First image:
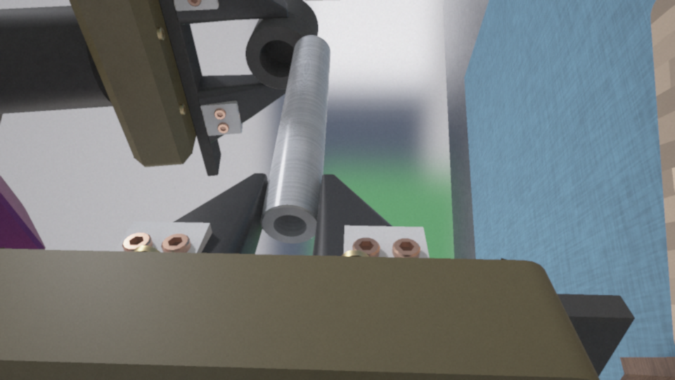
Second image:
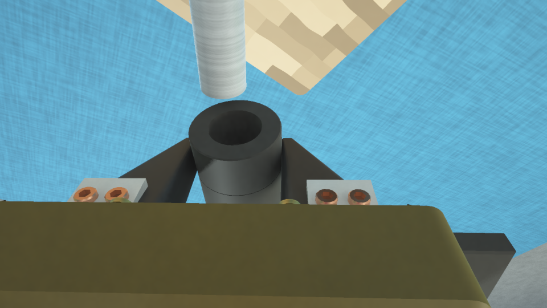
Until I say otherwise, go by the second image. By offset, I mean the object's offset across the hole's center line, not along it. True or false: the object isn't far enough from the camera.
False
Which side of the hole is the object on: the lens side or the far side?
the far side
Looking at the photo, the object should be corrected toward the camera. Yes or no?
Yes
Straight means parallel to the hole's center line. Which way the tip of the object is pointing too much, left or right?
It points too much to the left.
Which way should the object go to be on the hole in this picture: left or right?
right
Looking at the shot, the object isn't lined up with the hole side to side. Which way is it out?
Left
